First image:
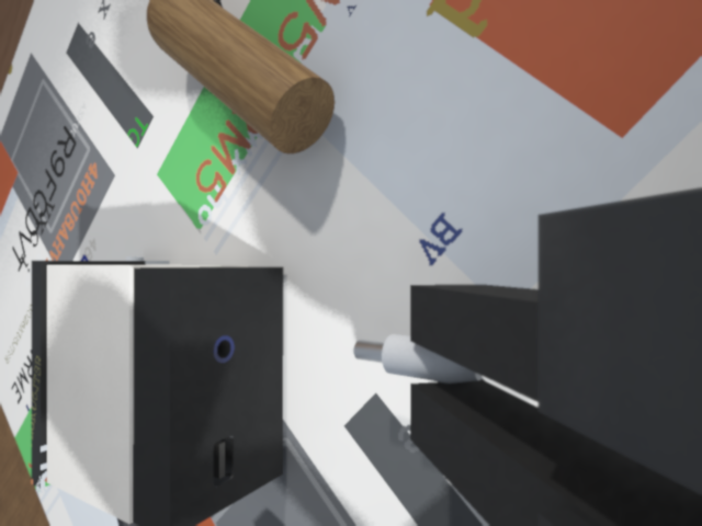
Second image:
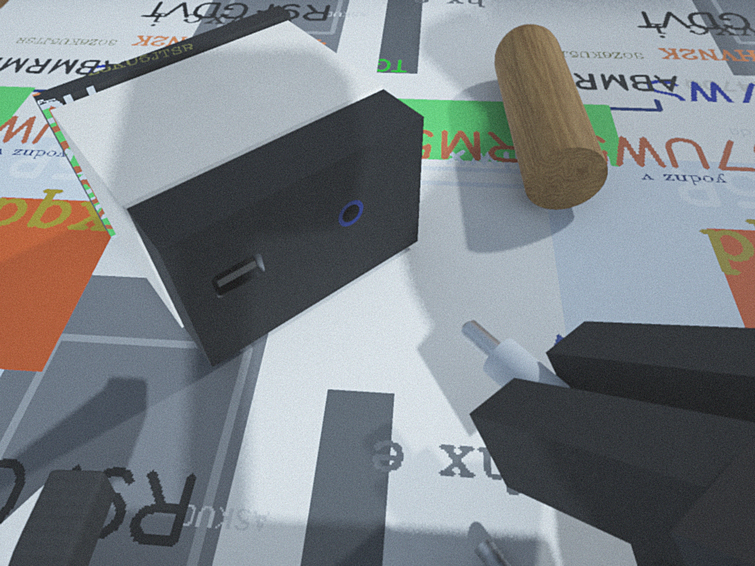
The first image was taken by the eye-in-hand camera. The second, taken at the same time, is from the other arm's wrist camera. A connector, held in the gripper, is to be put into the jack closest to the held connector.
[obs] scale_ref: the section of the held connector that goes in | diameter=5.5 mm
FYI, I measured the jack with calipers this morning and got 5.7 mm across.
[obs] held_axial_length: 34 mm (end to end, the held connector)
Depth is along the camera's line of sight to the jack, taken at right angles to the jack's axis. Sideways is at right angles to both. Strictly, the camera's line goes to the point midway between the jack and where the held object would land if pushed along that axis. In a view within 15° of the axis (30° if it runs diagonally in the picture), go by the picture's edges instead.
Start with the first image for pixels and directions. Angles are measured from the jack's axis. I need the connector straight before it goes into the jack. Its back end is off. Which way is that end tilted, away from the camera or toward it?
Toward the camera.

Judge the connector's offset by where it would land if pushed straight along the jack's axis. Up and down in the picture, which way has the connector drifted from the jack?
Up

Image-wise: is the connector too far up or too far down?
Too far up

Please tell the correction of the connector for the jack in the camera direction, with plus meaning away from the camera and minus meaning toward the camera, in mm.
-7.7 mm

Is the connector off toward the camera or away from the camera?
away from the camera

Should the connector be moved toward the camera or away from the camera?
toward the camera
